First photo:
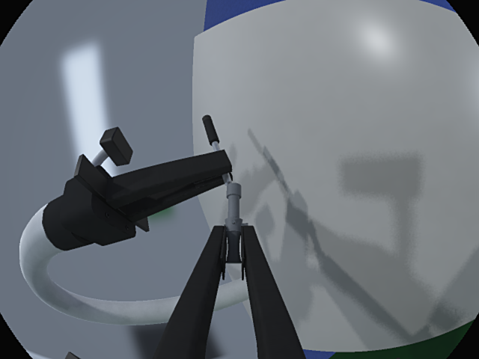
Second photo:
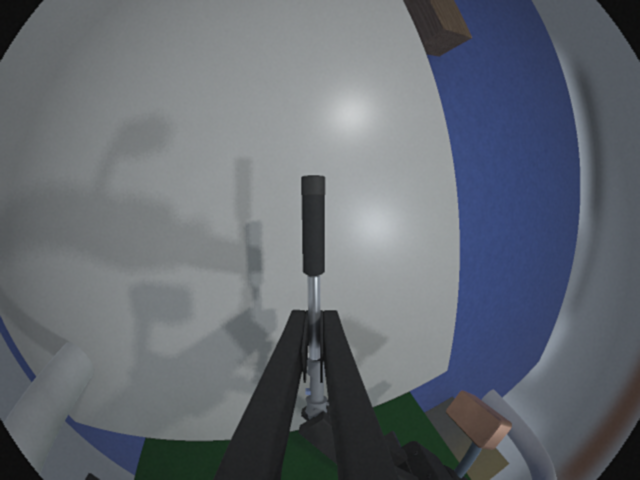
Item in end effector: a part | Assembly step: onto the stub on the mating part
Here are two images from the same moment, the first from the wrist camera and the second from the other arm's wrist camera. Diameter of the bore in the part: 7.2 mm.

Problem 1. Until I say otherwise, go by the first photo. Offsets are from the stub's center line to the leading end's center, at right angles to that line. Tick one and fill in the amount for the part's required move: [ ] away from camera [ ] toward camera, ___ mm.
Away from camera, 1.1 mm
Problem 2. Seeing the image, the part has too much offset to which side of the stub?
The right
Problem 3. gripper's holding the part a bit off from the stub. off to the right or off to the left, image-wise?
to the right
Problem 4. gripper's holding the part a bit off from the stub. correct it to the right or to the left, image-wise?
to the left
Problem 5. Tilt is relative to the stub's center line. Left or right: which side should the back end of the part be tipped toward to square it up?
Right
